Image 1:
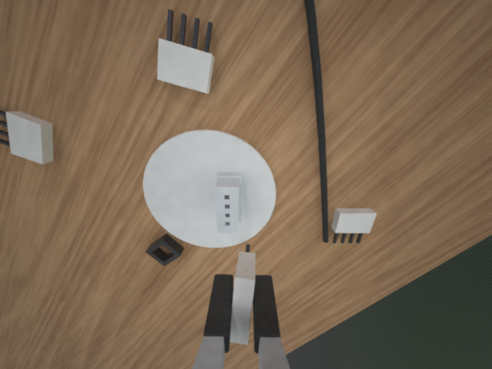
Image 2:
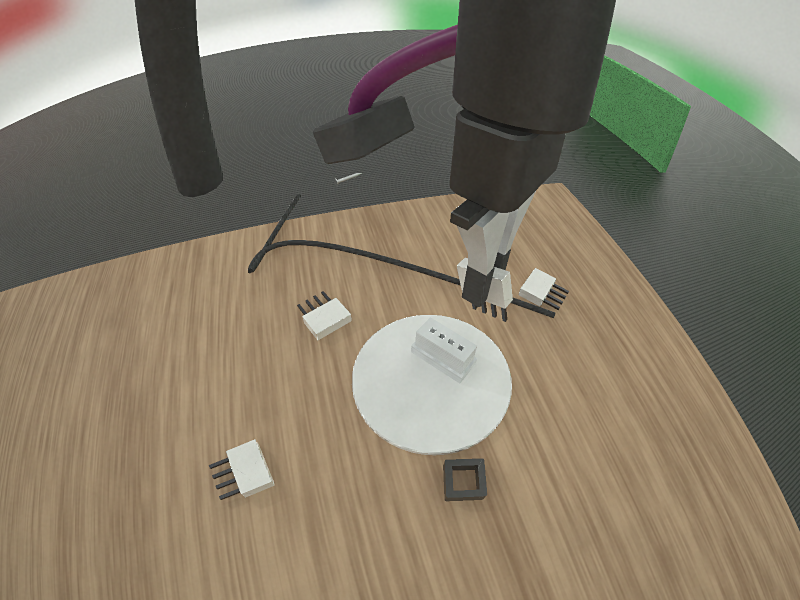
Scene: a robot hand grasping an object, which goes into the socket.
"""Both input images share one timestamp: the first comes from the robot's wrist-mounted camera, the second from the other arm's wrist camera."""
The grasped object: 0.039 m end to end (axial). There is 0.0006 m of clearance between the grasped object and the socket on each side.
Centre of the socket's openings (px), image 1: (227,211)
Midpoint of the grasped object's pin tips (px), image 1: (246,262)
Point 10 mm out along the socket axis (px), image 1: (225,219)
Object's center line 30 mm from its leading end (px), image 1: (242,297)
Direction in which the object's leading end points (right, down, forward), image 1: [0.06, -0.14, 0.99]
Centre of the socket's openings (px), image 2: (446,338)
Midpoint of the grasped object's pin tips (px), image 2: (489,314)
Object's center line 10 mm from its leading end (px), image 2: (488,303)
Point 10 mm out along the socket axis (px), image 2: (448,330)
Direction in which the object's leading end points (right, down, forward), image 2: [0.25, 0.74, 0.63]
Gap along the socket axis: 29.1 mm
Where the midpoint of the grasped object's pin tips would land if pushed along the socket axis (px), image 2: (482,339)
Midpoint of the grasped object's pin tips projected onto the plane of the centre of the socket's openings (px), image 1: (246,233)
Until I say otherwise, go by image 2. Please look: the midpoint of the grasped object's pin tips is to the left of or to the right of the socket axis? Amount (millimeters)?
Right, 25.0 mm
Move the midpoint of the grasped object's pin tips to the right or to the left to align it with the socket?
Left
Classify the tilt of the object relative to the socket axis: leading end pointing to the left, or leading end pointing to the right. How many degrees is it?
Right, 17°
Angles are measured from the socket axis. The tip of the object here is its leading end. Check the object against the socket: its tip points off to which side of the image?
Right
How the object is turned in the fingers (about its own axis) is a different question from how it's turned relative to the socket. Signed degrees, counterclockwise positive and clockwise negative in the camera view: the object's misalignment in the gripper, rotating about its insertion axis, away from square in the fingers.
-4°
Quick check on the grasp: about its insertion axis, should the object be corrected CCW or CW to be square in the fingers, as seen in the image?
CCW
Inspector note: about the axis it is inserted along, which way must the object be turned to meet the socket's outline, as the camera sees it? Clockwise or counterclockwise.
counterclockwise
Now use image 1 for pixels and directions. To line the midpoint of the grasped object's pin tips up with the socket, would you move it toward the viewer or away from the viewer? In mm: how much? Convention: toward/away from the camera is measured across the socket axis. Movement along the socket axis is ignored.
Toward, 19.7 mm
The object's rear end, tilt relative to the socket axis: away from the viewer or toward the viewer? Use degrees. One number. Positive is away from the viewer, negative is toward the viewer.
-17
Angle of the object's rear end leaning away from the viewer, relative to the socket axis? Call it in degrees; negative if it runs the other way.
-17
